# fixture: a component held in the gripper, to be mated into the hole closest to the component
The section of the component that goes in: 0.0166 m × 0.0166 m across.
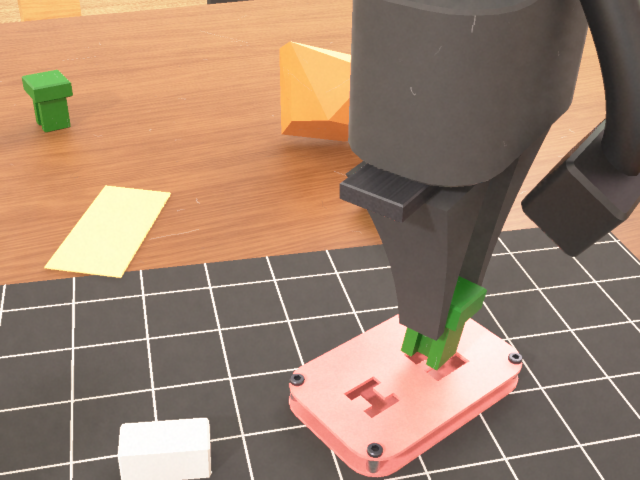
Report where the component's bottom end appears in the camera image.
(428, 353)

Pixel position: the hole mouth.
(436, 358)

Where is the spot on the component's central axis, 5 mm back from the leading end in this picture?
(431, 343)

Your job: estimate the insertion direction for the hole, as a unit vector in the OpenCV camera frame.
[-0.04, 0.83, 0.56]

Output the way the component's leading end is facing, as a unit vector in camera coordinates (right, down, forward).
[-0.16, 0.86, 0.48]

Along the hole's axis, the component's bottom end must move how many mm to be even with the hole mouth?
4.9 mm

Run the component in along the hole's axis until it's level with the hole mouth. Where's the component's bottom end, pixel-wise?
(426, 362)

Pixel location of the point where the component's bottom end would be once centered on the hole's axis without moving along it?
(438, 348)

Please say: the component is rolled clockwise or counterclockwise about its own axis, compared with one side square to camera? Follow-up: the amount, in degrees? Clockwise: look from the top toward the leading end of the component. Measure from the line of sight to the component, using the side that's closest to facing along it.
clockwise, 18.9 deg

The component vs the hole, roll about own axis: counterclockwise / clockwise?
counterclockwise

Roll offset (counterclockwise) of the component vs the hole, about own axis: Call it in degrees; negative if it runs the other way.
14.2

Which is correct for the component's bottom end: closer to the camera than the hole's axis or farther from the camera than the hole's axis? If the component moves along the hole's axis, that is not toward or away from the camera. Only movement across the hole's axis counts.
closer

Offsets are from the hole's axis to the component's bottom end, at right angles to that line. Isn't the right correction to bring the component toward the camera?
No

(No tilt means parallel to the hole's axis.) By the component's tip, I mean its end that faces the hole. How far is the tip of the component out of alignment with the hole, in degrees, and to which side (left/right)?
5.7 degrees, left

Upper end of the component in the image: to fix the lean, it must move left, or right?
left
